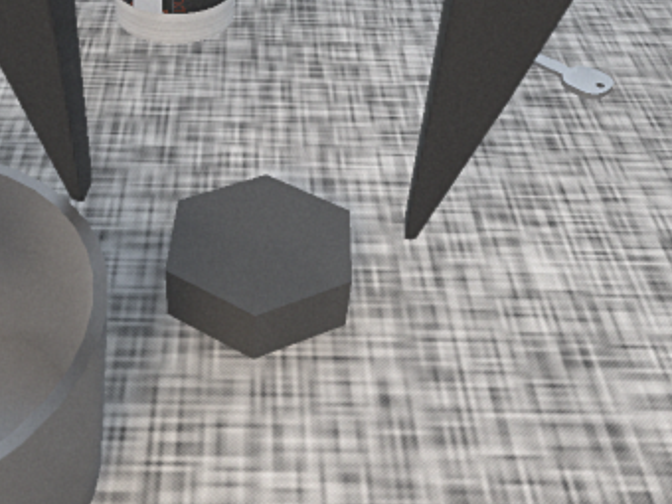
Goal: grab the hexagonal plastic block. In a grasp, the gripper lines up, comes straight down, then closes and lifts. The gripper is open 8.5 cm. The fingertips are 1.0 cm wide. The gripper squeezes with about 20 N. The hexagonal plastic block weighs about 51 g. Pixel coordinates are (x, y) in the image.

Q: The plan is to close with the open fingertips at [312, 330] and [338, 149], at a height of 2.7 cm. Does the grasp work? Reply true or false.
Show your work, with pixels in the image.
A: Way in: clear.
Between the pads: nothing. They close 0.7 cm short of it.
Answer: false
